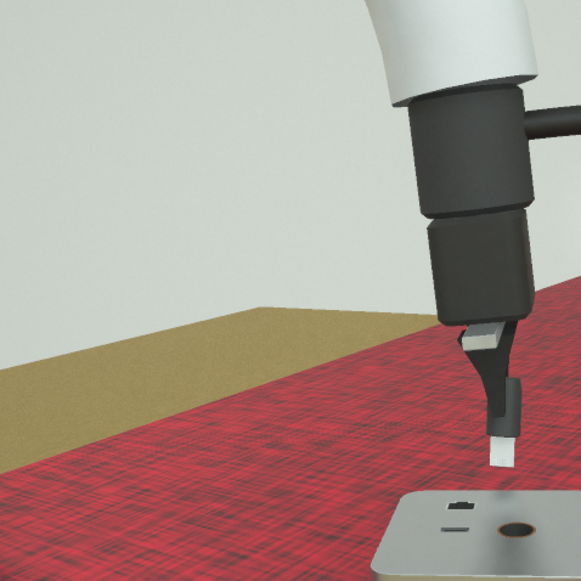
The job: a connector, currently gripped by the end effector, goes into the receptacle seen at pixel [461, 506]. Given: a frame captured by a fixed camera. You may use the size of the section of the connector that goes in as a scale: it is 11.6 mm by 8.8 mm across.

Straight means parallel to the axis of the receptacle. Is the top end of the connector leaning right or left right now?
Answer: Right
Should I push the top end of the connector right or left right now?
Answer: Left
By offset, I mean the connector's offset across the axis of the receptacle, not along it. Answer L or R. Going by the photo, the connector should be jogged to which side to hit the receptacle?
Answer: L
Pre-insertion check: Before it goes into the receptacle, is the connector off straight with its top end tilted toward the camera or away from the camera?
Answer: Its top end is tilted 8° away from the camera.
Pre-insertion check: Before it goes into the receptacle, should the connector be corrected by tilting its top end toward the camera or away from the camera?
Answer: Its top end should be tilted 8° toward the camera.
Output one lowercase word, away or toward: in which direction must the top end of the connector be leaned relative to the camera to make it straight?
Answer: toward
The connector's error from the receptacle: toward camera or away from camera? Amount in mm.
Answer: Away from camera, 32.7 mm.
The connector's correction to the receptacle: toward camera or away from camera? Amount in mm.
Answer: Toward camera, 32.7 mm.
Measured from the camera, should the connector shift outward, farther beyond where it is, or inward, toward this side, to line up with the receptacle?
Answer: Inward
